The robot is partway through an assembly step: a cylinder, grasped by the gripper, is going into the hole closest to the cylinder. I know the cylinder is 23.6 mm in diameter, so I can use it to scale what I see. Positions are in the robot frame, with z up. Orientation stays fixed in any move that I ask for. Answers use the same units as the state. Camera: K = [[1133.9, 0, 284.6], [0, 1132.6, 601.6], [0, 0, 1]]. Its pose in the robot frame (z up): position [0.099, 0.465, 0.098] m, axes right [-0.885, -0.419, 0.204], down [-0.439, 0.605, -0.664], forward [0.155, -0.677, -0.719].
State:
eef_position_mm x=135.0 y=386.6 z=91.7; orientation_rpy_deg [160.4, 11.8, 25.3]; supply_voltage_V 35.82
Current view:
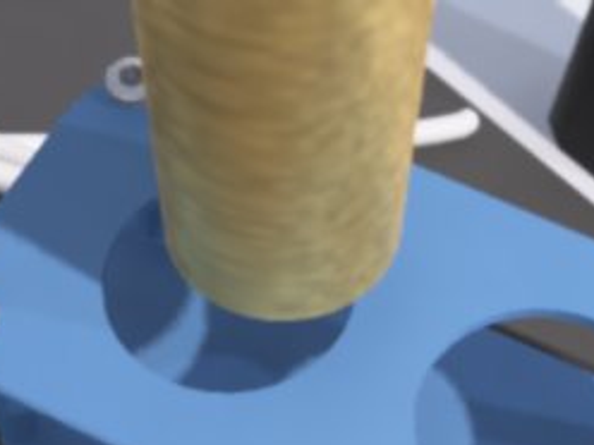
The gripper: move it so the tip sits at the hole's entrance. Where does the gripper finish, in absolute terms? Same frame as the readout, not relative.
x=139.3 y=386.8 z=83.1
